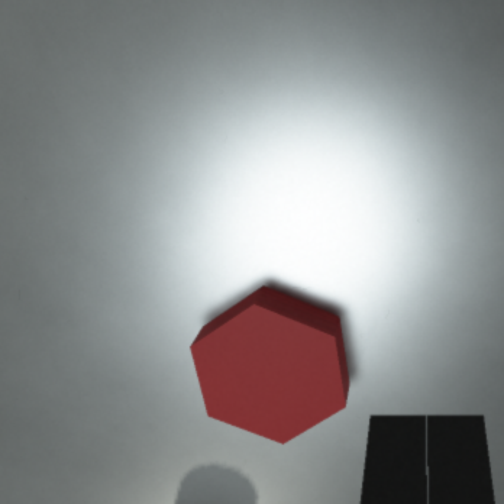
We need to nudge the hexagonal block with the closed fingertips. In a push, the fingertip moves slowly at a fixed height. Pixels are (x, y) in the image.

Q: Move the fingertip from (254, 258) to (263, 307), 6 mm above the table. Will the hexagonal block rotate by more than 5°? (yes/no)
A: no
